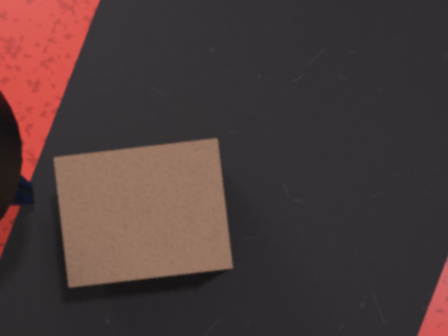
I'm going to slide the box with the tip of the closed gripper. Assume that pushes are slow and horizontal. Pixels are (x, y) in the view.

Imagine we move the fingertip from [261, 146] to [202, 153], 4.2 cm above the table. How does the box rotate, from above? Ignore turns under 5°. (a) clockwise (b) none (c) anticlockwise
c

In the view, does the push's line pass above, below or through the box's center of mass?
Above it

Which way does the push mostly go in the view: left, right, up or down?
left
